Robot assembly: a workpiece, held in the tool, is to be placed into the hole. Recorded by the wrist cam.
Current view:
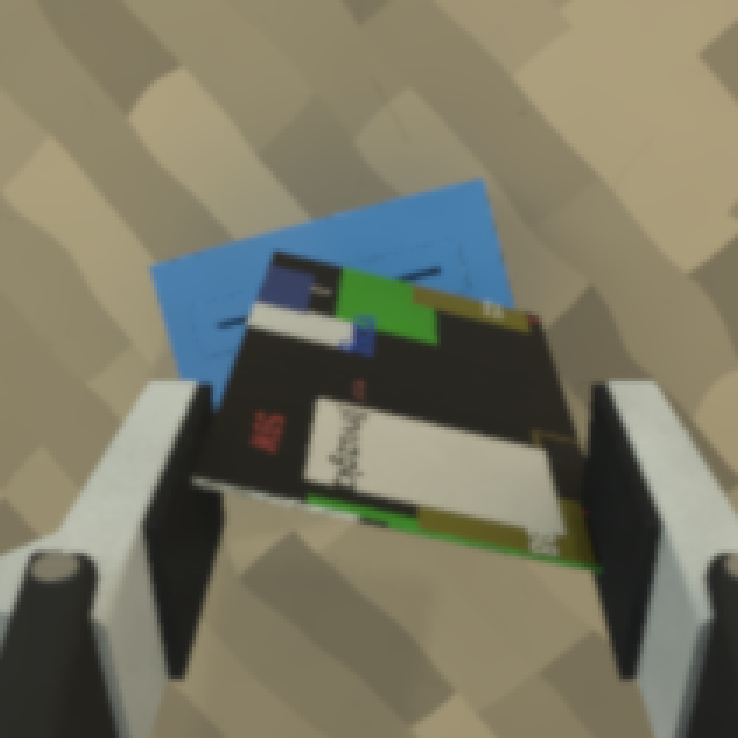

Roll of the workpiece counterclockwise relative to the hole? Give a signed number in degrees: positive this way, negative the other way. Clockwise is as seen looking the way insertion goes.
-29
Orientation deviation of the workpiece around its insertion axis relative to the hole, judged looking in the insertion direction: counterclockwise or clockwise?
clockwise
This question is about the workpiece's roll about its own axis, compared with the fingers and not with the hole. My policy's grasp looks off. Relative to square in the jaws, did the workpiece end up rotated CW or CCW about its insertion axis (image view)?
CW
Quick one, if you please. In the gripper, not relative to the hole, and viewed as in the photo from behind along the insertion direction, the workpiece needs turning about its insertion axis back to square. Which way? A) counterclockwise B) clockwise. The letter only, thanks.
A
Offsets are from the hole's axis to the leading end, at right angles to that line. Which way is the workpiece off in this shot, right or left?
It's off to the right.
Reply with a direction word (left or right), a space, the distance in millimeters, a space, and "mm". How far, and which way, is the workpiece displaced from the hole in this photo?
right 20.6 mm
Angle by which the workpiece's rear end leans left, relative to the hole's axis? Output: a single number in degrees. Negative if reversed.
-3
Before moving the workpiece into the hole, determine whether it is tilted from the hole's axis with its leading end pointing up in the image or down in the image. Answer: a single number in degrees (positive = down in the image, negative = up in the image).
-15
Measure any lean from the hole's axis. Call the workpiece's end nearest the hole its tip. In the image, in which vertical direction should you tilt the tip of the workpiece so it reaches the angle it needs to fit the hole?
Down
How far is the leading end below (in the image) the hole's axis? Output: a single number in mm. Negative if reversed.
-6.6
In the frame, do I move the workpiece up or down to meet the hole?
down
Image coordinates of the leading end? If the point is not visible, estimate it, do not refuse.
(408, 284)
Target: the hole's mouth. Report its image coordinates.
(326, 298)
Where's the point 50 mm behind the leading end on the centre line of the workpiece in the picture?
(409, 398)
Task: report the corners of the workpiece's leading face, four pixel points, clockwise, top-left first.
(281, 251), (532, 313), (531, 317), (280, 255)
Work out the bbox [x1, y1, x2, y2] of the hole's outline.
[220, 268, 436, 329]
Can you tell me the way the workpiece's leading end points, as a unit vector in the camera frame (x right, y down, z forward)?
[0.00, -0.45, 0.89]
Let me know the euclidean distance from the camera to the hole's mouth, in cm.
23.7 cm
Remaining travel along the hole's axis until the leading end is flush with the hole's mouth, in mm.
Can't tell exactly when looking along the axis: about 18 to 43 mm. A look from the side would help.
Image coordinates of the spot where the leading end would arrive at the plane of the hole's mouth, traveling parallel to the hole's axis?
(415, 270)
